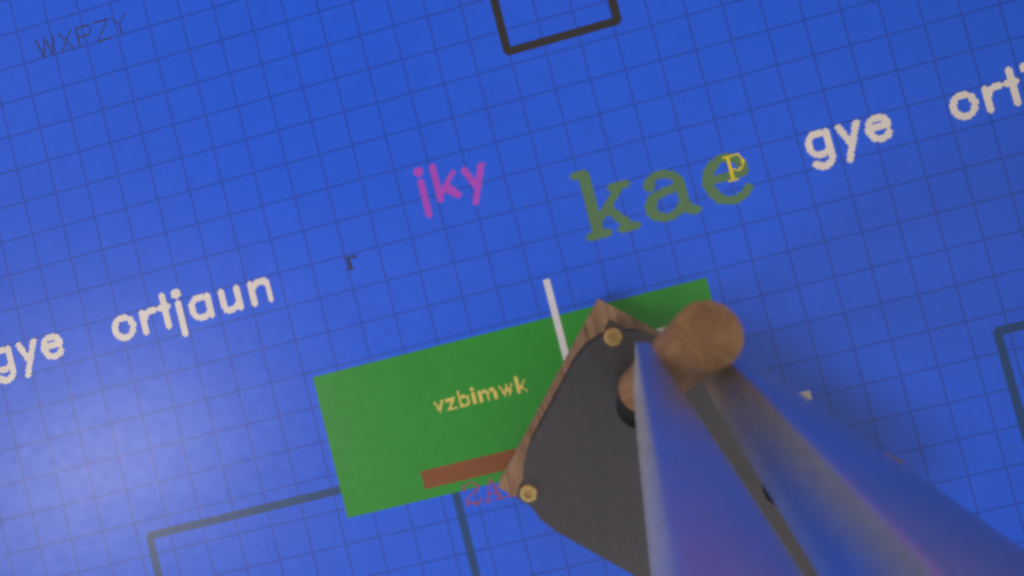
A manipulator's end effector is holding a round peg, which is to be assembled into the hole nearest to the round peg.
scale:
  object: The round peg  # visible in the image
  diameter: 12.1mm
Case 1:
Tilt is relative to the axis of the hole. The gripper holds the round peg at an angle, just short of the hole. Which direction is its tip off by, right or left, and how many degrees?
Left, 4 degrees

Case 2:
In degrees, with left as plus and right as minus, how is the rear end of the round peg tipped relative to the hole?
-4°

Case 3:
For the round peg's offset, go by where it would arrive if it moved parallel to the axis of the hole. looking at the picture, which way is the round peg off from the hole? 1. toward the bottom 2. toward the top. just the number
2

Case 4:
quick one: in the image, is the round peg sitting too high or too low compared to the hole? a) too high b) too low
a

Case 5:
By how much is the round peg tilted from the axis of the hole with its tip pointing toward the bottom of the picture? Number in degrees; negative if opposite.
+17

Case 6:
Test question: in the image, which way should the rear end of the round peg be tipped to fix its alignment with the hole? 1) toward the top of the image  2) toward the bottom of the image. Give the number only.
2

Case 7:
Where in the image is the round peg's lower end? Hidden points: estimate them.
(642, 389)

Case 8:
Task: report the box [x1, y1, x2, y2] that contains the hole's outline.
[615, 380, 664, 429]

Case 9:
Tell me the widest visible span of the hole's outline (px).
49

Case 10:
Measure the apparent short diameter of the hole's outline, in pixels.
48

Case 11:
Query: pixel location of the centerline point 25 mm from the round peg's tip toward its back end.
(662, 372)

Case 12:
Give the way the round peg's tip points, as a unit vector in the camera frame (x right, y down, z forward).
[0.00, 0.30, 0.96]

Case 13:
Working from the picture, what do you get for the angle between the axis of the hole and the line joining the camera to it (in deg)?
11

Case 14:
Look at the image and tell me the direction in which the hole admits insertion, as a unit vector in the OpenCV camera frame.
[0.08, 0.01, 1.00]

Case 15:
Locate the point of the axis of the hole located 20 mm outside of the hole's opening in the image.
(649, 419)

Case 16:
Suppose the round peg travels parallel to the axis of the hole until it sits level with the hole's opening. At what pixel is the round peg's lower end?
(640, 387)

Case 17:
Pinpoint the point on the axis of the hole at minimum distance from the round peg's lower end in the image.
(641, 407)
